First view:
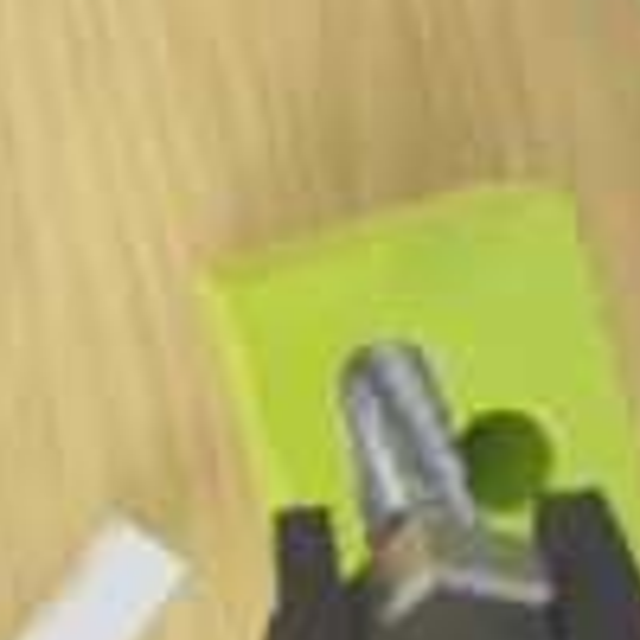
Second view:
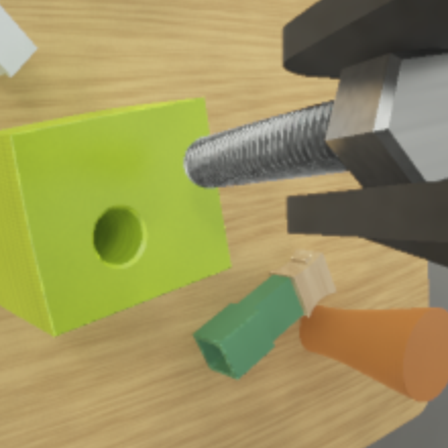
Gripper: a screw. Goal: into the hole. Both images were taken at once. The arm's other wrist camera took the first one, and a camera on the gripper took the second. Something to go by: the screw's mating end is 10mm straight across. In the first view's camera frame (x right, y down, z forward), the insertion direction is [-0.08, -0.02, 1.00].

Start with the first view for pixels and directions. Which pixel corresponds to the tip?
(385, 382)

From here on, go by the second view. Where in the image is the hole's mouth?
(120, 237)

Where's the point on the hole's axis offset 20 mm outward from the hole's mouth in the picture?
(175, 247)

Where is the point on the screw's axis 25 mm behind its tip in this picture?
(269, 150)

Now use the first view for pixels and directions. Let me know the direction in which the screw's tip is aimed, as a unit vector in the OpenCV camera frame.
[-0.01, -0.24, 0.97]

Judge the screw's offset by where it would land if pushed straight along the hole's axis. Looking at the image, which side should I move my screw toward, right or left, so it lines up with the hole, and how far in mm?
Right, 15.5 mm

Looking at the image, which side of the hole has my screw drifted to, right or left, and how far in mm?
Left, 15.5 mm

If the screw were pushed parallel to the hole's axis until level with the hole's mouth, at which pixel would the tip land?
(364, 368)

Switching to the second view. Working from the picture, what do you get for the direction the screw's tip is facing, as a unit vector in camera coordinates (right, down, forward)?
[-0.62, 0.06, 0.79]

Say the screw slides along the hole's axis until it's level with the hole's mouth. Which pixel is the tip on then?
(167, 162)

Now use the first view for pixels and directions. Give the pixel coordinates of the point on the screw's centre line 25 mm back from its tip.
(409, 476)

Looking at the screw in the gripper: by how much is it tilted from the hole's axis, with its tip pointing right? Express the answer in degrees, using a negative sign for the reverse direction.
+4

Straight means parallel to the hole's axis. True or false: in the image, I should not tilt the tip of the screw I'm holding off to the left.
False

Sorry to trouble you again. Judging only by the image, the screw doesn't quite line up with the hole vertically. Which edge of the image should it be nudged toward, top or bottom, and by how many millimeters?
Bottom, 10.1 mm

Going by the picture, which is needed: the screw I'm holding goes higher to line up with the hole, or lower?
lower

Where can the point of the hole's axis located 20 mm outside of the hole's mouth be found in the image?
(551, 489)

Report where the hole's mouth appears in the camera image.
(506, 460)

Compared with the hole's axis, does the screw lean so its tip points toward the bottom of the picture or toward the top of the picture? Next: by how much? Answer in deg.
13° up

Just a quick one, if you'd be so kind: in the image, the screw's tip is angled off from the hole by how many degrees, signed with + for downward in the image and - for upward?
-13°

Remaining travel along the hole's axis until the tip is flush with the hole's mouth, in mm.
13.8 mm

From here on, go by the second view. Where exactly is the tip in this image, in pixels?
(206, 163)

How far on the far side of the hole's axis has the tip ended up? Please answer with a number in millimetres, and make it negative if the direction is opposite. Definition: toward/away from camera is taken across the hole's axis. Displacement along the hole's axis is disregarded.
+9.6

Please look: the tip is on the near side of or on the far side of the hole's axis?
far side
